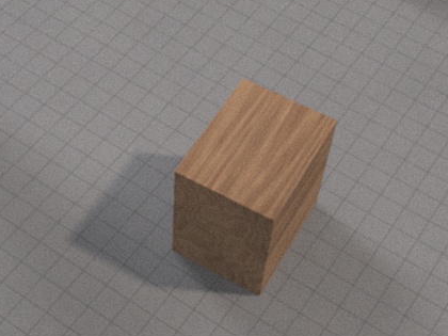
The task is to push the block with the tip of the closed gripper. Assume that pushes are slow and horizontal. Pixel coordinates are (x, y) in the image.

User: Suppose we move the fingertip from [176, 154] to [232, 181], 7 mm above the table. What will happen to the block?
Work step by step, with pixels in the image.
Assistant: In the image, it goes mostly right.
The center of mass is at [251, 188]. Projected to the push's height, it's at [247, 214].
The push's line passes above the center of mass.
Pushing right, above the center of mass, turns it clockwise.
Answer: It slides, and turns clockwise by about 20° (seen from above).
